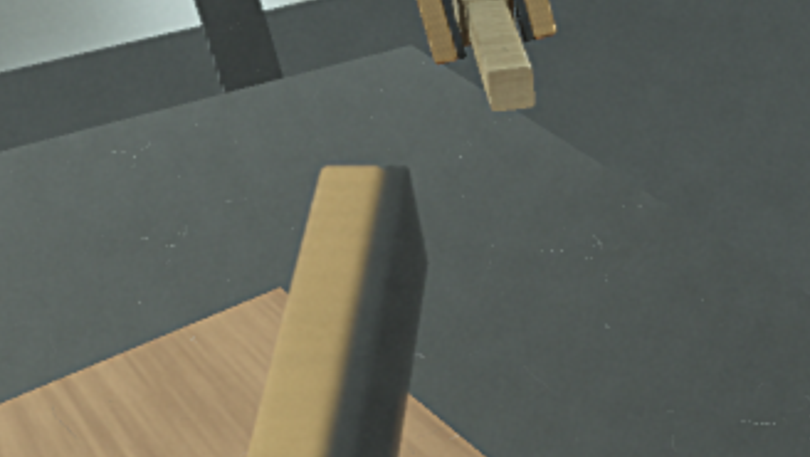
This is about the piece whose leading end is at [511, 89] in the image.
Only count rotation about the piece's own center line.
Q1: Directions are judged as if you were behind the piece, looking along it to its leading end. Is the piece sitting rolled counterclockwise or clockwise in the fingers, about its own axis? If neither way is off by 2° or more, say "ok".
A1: counterclockwise
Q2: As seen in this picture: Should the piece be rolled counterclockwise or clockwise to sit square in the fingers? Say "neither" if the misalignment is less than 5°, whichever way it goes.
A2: counterclockwise
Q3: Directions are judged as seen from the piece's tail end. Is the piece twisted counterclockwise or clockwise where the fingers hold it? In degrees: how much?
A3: counterclockwise, 9°
